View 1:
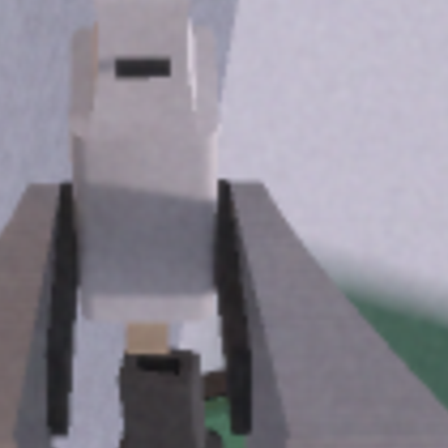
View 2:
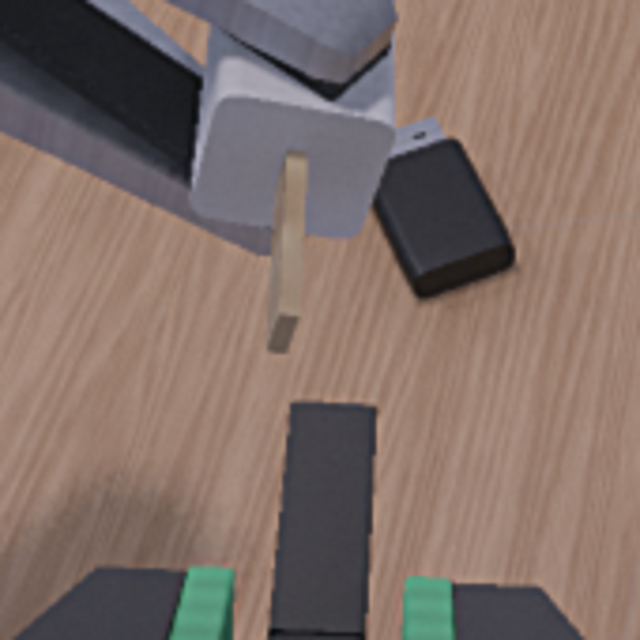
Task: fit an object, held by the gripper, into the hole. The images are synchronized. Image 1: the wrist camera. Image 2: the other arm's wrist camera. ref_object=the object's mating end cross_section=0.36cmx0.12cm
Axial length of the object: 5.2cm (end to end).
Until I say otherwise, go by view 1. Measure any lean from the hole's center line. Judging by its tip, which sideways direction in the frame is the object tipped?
Left

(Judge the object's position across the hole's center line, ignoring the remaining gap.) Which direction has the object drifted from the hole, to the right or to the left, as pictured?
It has drifted to the left.

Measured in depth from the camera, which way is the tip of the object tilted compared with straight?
Away from the camera

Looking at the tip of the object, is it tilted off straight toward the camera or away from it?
Away

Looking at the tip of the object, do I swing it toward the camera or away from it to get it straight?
Toward

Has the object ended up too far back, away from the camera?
No

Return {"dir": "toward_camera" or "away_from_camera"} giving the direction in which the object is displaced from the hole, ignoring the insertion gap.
{"dir": "toward_camera"}

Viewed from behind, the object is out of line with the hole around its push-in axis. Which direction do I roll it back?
Clockwise

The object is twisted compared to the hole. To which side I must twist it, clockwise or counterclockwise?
Clockwise
